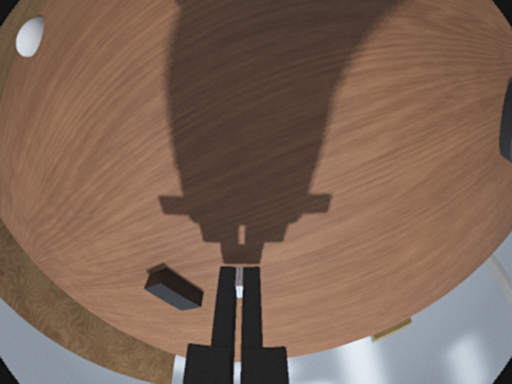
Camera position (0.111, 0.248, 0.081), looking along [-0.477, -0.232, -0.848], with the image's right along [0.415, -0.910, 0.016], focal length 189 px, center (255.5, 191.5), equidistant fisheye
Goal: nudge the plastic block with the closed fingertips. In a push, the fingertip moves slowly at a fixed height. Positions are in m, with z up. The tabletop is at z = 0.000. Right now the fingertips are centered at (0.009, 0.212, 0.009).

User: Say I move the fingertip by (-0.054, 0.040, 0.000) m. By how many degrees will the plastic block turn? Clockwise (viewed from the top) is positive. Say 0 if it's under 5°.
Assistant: -33
